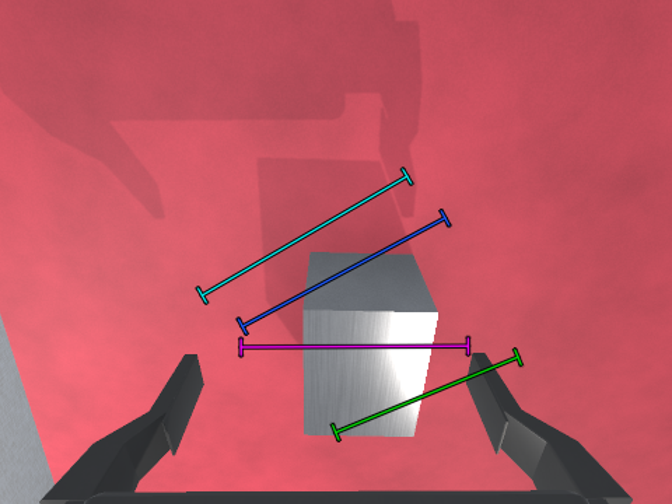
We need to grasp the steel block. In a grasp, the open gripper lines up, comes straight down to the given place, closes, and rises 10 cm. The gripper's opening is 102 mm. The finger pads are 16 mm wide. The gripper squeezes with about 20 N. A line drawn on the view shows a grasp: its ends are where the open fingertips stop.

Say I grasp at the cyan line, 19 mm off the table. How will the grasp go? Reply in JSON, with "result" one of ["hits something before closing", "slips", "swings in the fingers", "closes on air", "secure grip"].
{"result": "closes on air"}
